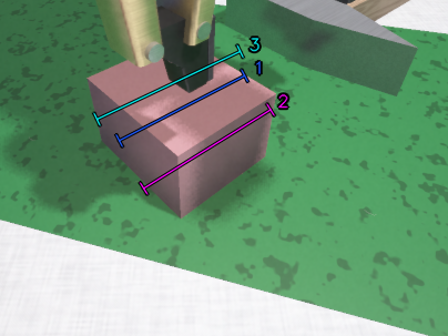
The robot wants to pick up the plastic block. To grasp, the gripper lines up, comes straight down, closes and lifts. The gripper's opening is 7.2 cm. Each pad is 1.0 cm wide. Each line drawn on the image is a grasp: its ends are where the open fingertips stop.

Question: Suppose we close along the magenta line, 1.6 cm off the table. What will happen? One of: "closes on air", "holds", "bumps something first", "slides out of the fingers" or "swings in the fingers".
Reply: holds
